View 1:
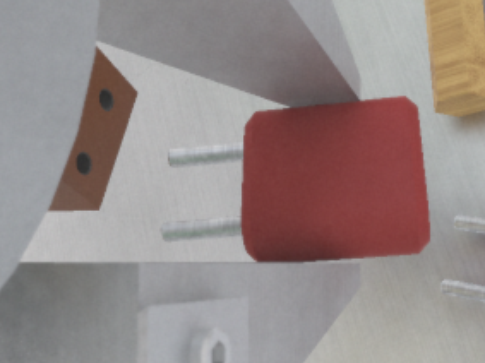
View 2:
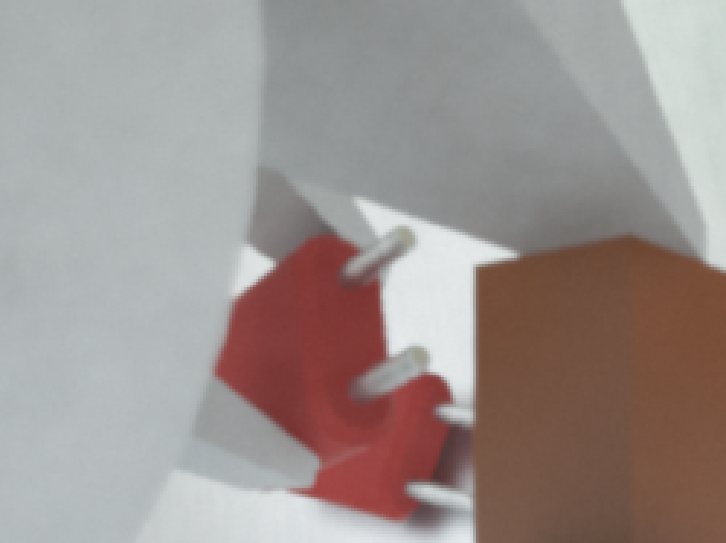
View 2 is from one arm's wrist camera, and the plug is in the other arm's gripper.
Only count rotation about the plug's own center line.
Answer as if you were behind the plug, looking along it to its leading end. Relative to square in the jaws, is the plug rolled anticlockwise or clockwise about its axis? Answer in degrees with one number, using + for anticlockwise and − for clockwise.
-25

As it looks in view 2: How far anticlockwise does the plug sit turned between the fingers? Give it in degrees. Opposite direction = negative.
+25

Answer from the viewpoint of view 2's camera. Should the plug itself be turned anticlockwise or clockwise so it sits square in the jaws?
clockwise
